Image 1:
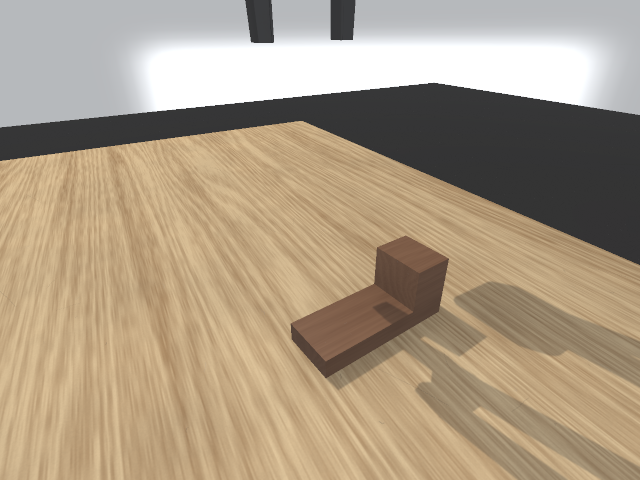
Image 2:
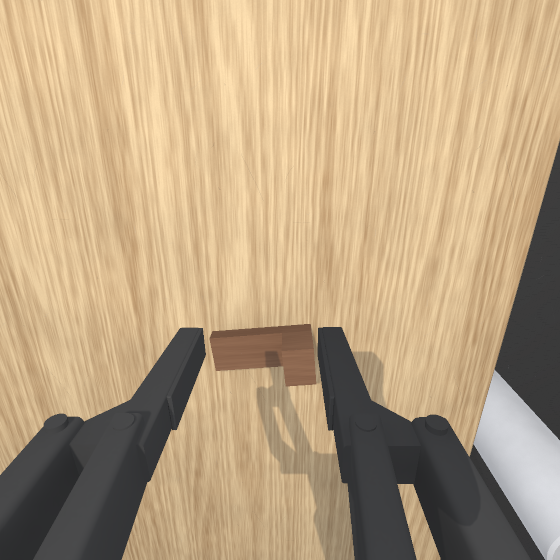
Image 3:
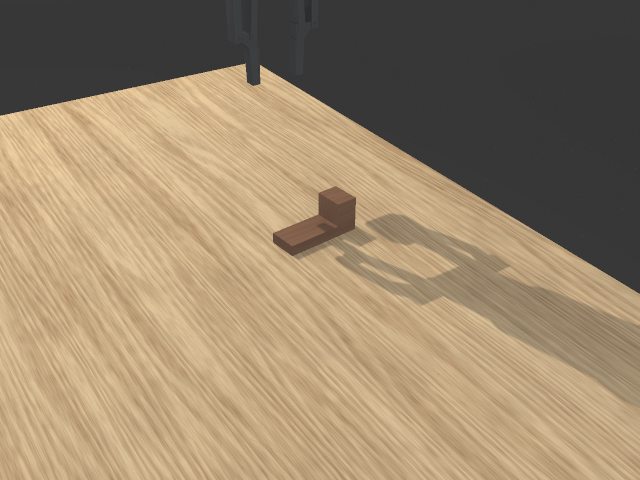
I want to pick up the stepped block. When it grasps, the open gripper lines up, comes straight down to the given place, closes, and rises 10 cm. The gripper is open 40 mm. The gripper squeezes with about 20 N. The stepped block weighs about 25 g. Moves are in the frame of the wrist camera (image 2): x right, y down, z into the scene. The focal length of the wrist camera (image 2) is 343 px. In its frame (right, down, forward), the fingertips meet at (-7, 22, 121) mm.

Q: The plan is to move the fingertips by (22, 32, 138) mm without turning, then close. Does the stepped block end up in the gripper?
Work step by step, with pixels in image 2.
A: Open fingertips: (274, 351) and (327, 351)
Their height above the table: 15 mm
Way in: clear.
The fingers overlap it by 20 mm from their tips.
Width at the pads: 22 mm
Once gripped, the pads press on it head-on.
Weight: about 25 g
Center of mass: (276, 351), 17 mm horizontally from the middle of where it's gripped
The pads can hold that.
Answer: Yes

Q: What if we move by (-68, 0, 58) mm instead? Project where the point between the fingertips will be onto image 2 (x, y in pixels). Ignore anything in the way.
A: (136, 321)

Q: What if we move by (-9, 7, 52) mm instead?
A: (248, 337)

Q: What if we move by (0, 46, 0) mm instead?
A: (260, 472)

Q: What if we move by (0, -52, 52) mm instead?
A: (266, 220)
